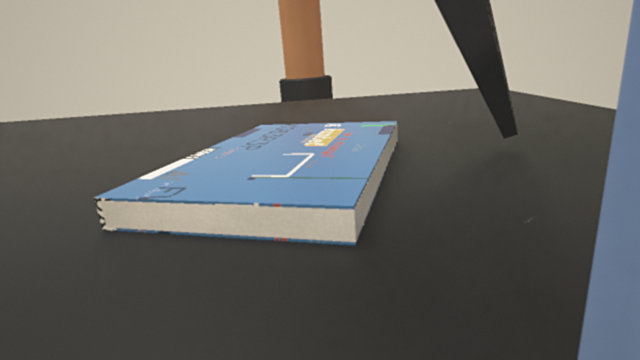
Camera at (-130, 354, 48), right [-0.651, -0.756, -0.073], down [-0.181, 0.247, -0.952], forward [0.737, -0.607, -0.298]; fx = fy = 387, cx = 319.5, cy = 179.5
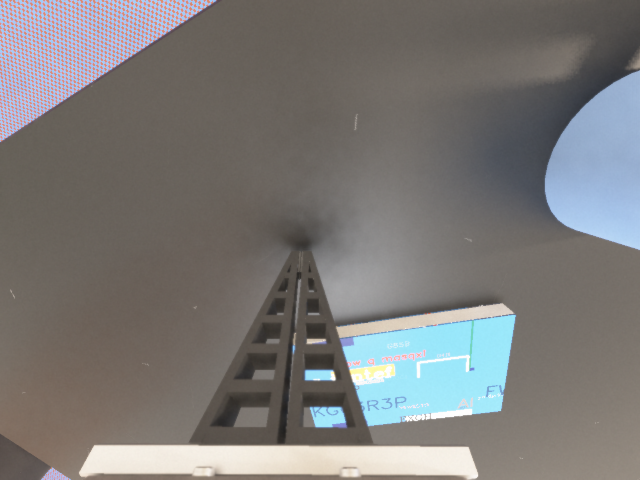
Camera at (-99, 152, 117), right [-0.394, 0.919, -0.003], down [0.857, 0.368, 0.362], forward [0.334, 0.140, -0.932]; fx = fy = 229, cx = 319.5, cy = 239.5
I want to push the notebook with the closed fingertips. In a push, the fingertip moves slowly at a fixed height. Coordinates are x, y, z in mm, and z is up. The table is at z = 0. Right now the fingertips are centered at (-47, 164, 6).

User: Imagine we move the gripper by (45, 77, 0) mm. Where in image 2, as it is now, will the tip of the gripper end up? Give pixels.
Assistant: (387, 356)

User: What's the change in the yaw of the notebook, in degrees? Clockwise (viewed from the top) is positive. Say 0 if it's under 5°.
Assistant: 0

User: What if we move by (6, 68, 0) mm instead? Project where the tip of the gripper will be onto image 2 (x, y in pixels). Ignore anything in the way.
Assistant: (405, 305)
